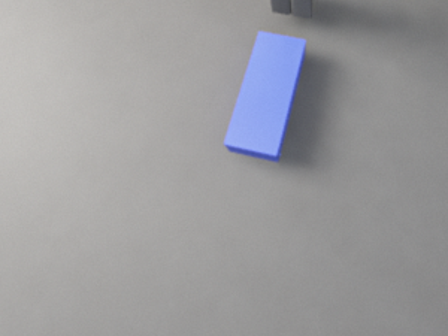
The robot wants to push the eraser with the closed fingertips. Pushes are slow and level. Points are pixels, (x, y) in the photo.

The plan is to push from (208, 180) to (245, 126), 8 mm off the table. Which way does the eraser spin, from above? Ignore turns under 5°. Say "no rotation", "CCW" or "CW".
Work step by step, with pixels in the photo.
In the photo, it goes mostly up.
The center of mass is at (268, 94).
The push's line passes through the center of mass.
Pushing up, through the center of mass, slides it with almost no turn.
Answer: no rotation
